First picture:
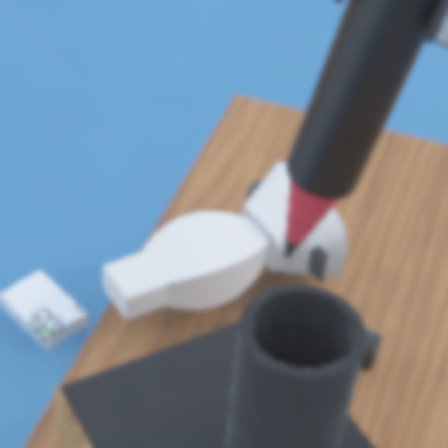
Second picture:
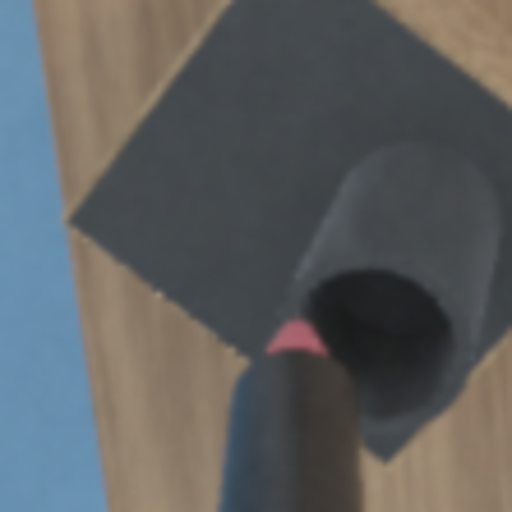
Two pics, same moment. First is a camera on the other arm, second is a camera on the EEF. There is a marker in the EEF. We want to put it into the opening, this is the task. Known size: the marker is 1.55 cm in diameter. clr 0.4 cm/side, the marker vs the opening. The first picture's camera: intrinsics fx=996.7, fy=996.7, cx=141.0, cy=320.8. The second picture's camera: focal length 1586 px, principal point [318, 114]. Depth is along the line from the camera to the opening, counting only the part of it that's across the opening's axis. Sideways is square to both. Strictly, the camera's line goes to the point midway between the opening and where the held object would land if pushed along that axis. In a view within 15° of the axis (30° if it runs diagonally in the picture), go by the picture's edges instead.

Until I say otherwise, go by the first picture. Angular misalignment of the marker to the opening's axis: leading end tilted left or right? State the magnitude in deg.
left, 10 deg

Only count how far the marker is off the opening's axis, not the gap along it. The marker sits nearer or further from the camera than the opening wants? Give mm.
Further, 10.6 mm.

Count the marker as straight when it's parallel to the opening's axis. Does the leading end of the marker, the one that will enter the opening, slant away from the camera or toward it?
away

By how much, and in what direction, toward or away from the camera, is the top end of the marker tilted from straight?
3° toward the camera

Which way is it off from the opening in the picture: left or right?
Left

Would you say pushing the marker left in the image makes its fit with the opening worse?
Yes
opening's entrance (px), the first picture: [302, 327]
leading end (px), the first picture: [286, 255]
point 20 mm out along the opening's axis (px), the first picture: [314, 264]
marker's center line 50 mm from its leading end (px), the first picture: [361, 80]
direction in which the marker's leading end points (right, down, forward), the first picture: [-0.16, 0.60, 0.78]
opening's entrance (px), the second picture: [373, 345]
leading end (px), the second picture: [297, 318]
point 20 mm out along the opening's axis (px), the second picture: [350, 408]
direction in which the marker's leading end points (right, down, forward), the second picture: [0.00, -0.28, 0.96]
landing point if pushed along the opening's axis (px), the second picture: [312, 286]
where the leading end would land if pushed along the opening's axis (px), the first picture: [281, 290]

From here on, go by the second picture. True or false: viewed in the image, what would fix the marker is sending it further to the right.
True

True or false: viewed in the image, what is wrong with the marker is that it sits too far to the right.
False
